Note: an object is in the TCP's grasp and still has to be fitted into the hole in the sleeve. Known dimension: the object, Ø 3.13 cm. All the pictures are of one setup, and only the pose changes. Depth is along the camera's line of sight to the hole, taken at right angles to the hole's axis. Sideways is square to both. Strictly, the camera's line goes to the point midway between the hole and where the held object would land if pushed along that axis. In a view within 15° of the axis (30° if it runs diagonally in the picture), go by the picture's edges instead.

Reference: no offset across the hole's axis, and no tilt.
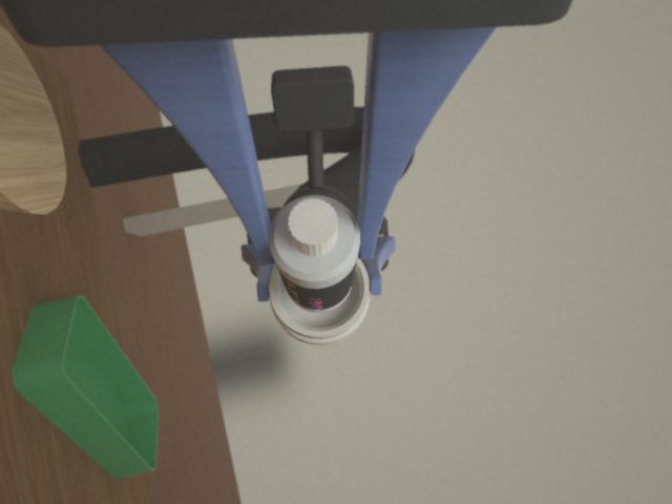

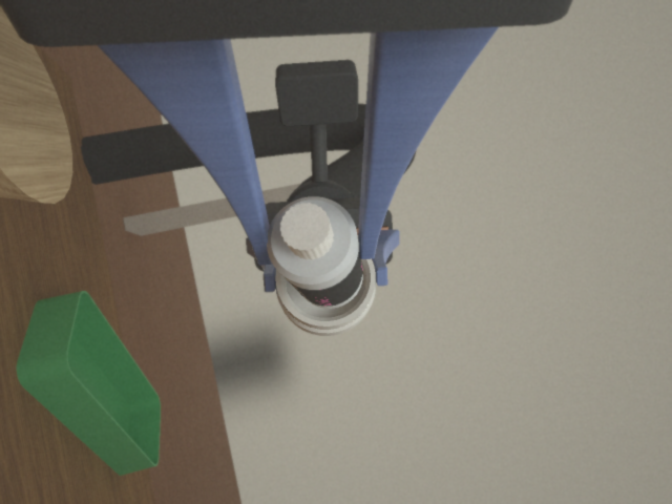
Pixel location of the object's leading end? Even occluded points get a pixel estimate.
x=329, y=275

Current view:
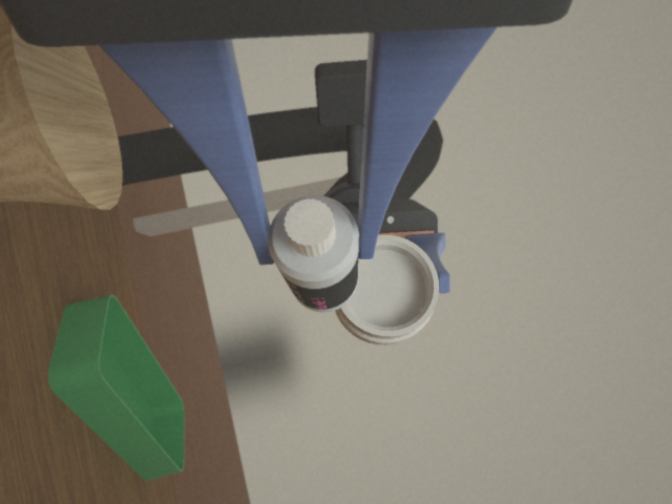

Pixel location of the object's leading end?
x=324, y=279

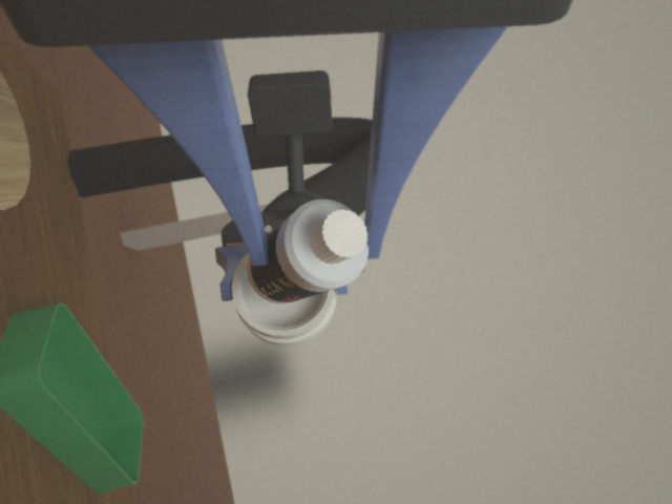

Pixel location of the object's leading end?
x=279, y=270

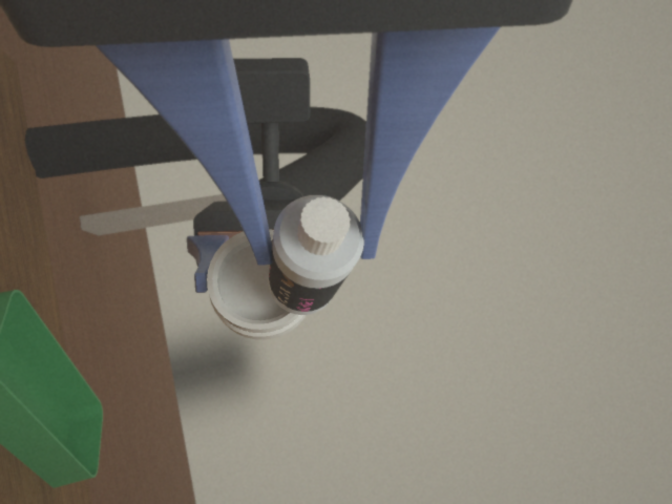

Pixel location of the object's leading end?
x=302, y=282

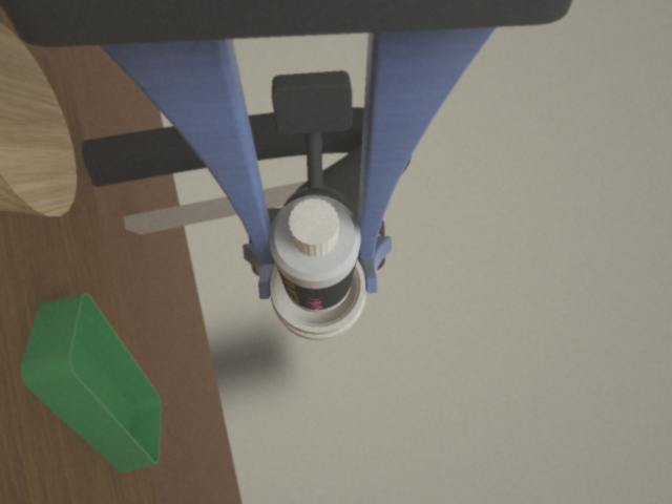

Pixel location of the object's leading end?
x=317, y=280
